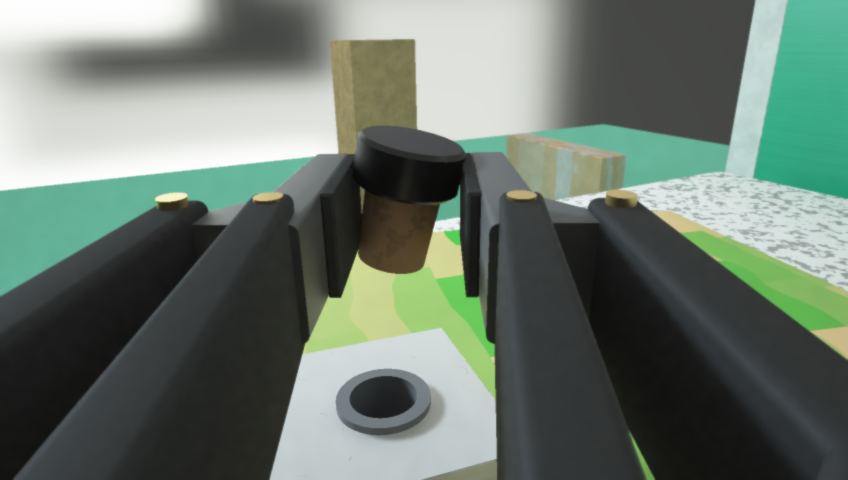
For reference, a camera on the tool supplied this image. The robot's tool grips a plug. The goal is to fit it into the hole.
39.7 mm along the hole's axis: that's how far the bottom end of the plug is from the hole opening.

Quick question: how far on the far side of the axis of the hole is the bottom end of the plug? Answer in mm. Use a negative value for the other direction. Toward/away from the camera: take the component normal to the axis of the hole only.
-0.5

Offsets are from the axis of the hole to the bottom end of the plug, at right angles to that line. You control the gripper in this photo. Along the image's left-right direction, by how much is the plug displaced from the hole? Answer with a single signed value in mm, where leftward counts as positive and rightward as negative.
-3.7 mm

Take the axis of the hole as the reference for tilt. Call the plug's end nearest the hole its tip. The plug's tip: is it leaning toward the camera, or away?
away

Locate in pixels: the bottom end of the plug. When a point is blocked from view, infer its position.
[391, 257]

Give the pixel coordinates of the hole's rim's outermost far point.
[382, 376]

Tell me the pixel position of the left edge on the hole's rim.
[349, 398]

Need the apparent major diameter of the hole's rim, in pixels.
68

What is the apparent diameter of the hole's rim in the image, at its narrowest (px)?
42

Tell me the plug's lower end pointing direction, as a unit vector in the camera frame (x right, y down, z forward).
[-0.19, 0.90, 0.39]

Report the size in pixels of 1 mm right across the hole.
3.8

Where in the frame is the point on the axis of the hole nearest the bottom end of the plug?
[376, 257]

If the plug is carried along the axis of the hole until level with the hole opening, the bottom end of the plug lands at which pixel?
[397, 396]
